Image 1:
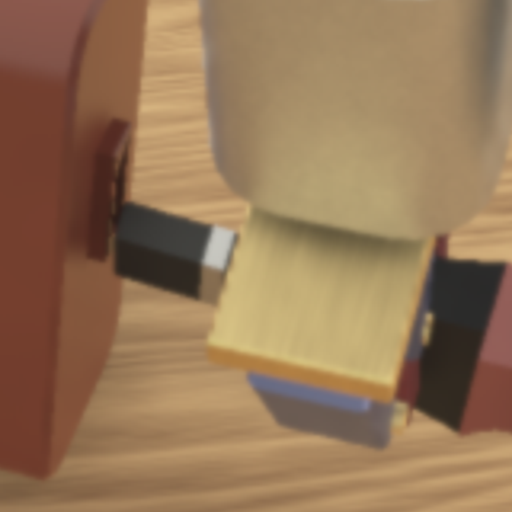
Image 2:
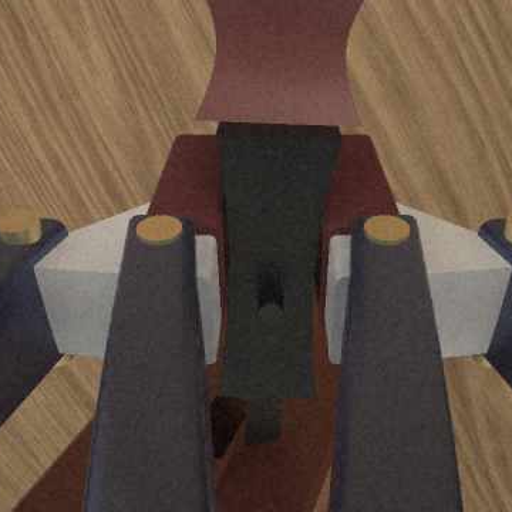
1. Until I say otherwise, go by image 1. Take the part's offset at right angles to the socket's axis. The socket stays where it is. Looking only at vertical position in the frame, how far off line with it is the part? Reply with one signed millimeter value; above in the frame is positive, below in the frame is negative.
-7.4 mm
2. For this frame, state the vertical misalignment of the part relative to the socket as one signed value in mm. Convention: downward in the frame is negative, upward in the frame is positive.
-7.4 mm
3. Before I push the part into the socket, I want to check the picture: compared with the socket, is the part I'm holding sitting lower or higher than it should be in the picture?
lower
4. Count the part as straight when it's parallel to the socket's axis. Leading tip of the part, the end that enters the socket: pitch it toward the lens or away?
Away
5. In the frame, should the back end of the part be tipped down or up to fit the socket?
up
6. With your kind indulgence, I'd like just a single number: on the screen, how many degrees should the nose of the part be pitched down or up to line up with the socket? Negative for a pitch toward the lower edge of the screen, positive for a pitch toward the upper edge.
-3°
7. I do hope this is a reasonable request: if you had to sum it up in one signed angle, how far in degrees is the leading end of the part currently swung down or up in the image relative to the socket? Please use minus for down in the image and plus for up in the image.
+3°
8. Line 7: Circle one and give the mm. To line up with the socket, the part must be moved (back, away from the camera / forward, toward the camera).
Back, away from the camera, 2.3 mm
